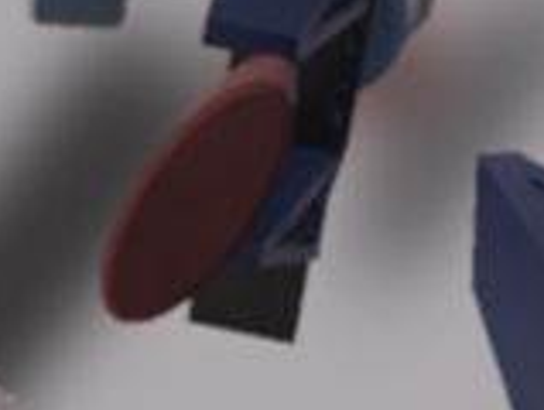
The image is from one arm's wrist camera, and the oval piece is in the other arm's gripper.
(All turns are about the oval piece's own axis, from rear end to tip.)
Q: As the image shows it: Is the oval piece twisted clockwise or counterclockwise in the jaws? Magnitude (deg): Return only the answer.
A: clockwise, 25°
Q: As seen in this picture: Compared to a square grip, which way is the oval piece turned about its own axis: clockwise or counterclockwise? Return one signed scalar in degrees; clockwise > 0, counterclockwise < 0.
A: 25
